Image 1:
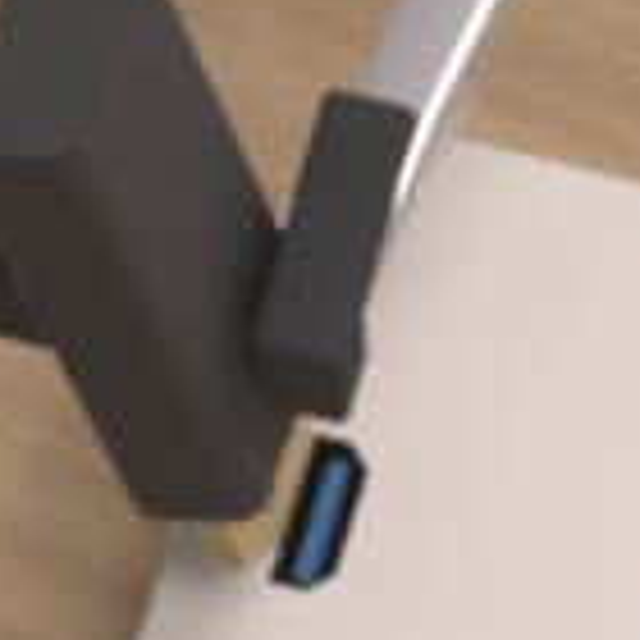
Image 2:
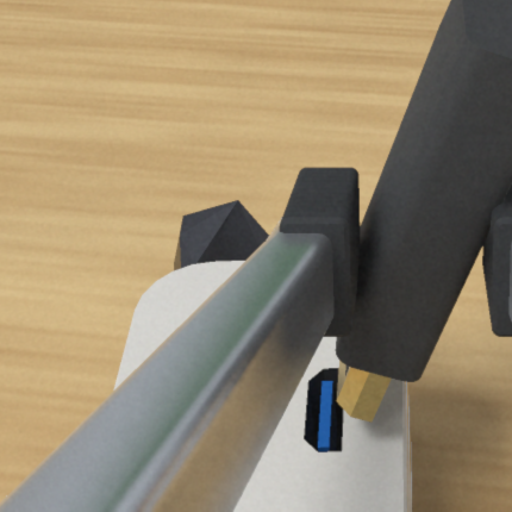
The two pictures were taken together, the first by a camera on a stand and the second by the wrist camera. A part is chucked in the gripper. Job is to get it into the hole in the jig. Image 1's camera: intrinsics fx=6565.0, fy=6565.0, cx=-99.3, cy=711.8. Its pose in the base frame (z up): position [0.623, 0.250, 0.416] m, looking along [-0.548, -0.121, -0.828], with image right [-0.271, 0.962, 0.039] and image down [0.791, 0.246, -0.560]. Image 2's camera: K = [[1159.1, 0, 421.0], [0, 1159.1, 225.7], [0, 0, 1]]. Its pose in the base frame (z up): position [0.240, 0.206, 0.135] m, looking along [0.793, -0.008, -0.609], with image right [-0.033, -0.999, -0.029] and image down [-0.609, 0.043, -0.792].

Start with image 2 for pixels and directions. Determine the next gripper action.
Tilt the part's top 22° left, pivoting on its tip. Move the part 4.1 mm left and 1.1 mm closer to the camera. Then push it straight in.
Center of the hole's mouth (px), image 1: [322, 514]
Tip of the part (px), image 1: [268, 492]
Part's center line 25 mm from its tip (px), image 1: [163, 281]
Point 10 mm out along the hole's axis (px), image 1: [335, 433]
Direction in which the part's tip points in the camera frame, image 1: [0.33, 0.56, 0.76]
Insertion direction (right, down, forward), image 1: [-0.04, 0.56, 0.83]
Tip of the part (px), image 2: [355, 380]
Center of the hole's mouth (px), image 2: [324, 408]
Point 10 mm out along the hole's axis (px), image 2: [318, 350]
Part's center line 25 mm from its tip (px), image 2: [423, 220]
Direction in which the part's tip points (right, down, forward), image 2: [-0.34, 0.79, 0.51]
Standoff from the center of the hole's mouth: 3.2 mm
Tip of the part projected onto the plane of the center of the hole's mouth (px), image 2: [356, 398]
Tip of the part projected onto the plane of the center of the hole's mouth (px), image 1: [264, 517]

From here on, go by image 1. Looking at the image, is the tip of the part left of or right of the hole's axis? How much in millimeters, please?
4.1 mm left

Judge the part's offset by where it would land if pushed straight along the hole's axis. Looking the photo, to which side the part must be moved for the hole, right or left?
Right
